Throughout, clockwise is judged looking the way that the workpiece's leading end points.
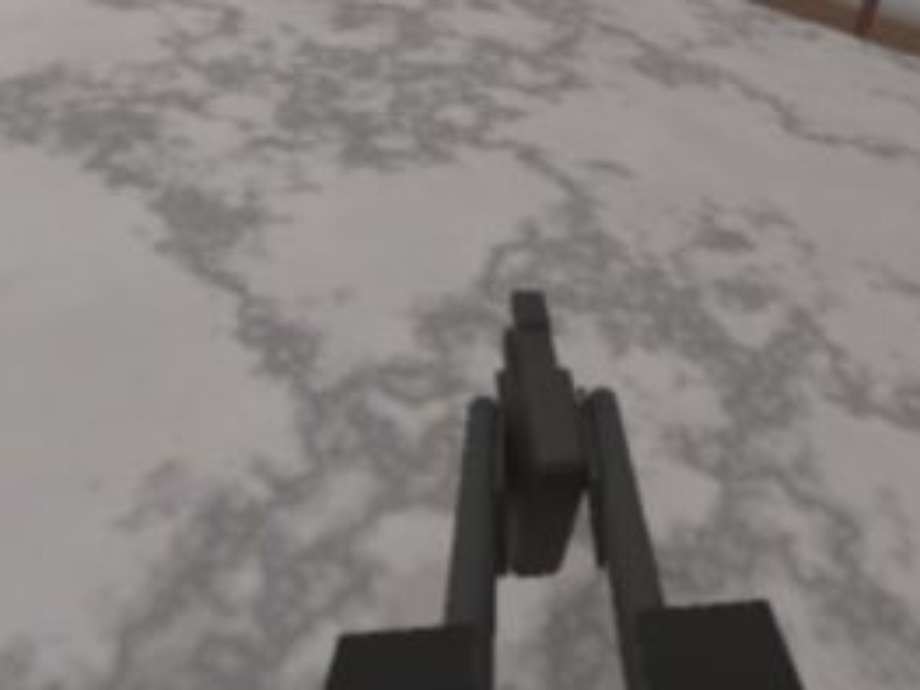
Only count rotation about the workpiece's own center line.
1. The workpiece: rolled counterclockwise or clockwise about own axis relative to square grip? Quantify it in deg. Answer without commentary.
clockwise, 11 deg
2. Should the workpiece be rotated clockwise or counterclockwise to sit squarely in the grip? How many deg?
counterclockwise, 11 deg
